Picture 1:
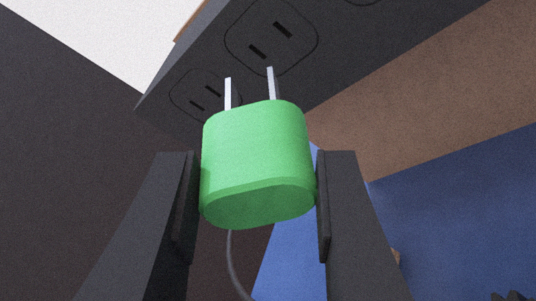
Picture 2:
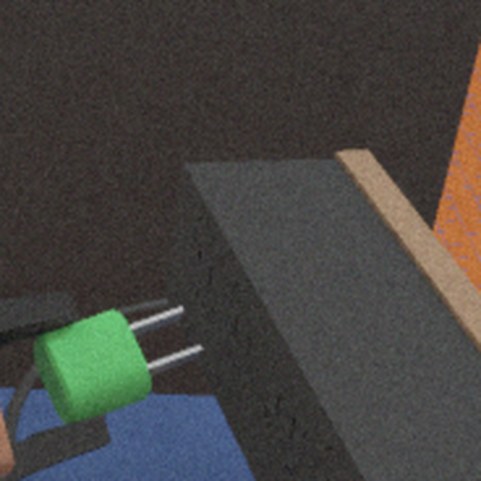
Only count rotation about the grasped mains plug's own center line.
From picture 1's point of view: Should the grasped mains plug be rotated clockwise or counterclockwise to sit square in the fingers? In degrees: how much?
14° clockwise
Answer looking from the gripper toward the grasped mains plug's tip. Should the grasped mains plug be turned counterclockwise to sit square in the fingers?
No
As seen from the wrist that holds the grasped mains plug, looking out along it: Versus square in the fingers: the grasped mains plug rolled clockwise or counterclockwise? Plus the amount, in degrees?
14° counterclockwise
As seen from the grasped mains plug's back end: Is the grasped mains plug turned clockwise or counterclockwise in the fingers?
Counterclockwise
